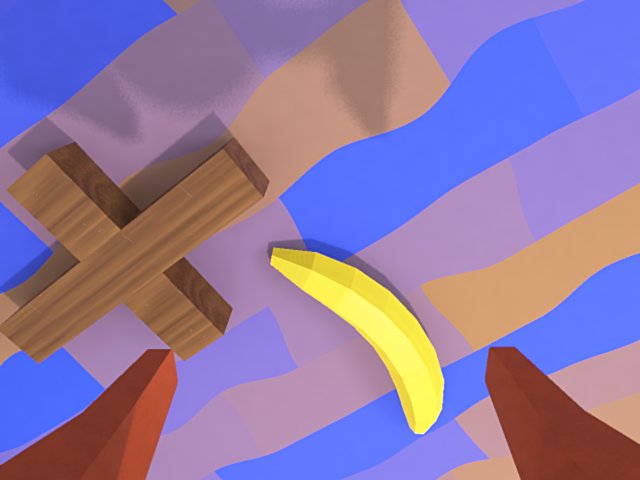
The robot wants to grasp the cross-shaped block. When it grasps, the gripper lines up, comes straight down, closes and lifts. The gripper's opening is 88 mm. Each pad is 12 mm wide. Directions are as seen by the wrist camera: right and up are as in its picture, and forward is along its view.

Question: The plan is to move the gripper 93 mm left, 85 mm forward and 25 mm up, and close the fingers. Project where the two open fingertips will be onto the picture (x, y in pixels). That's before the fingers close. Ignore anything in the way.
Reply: (29, 262) and (219, 260)

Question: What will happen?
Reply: It's held firmly, and lifts cleanly.

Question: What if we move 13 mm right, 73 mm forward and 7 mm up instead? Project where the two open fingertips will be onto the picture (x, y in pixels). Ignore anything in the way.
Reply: (256, 304) and (459, 302)

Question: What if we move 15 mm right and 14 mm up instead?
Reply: (228, 314) and (540, 311)

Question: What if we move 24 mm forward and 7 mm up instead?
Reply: (197, 326) and (461, 324)

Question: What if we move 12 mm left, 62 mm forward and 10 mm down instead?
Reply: (190, 350) and (404, 348)

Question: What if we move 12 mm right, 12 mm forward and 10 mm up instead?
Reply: (227, 321) and (512, 319)

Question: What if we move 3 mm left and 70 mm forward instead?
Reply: (216, 322) and (422, 321)

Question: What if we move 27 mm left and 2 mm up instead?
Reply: (80, 357) and (390, 355)
